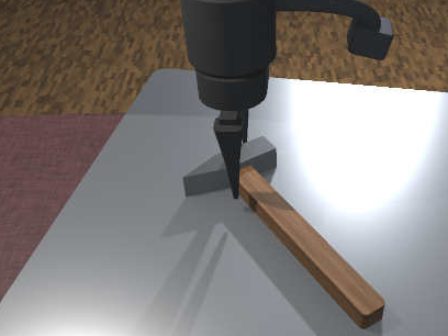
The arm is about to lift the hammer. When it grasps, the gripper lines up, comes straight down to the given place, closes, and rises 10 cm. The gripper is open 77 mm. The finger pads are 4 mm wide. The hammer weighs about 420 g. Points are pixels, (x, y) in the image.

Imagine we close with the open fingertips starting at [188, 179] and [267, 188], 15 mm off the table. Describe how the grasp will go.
A finger hits the hammer on the way in.
